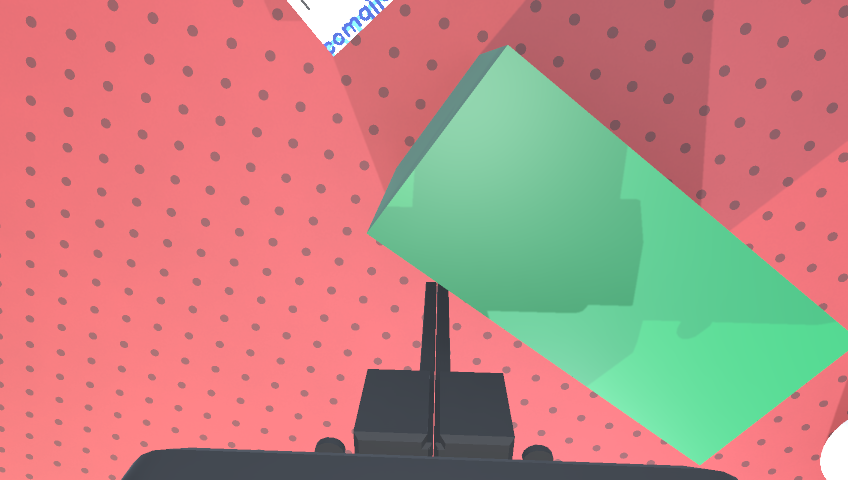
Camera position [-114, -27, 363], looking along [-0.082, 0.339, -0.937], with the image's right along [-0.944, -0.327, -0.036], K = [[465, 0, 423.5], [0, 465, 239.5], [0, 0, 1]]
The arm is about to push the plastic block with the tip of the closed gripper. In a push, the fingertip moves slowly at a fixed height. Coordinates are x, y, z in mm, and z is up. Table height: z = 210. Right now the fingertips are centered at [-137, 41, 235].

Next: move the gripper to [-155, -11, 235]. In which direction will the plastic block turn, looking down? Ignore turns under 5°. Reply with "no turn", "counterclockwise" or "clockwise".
clockwise

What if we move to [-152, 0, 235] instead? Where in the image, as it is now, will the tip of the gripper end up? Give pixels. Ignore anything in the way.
[535, 209]
